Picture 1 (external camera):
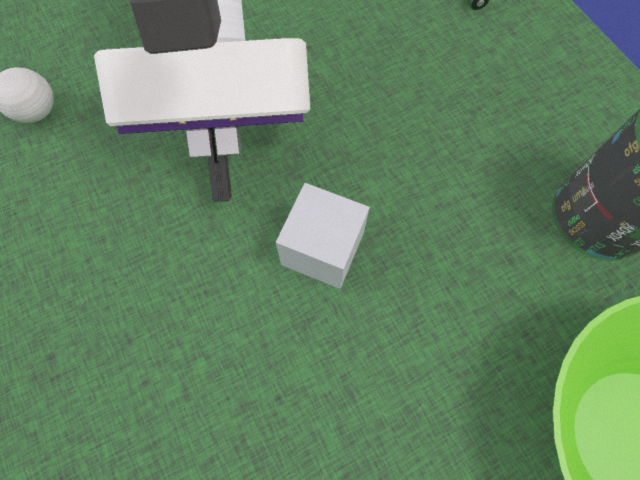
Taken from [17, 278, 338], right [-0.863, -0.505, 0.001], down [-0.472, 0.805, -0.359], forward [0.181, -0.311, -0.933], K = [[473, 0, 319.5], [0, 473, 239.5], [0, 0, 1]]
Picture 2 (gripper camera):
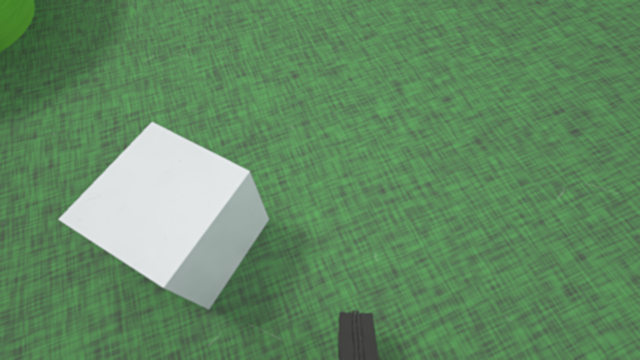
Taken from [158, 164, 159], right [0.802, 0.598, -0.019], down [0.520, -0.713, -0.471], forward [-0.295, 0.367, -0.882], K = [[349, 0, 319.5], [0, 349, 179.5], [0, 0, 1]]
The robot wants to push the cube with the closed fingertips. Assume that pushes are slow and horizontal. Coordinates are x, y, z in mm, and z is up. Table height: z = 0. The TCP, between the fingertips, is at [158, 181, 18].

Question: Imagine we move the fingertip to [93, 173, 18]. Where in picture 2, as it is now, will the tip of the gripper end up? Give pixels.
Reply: [216, 240]

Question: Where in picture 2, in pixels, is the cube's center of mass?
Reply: [181, 219]

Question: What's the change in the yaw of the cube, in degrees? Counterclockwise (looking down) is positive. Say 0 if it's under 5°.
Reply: 0
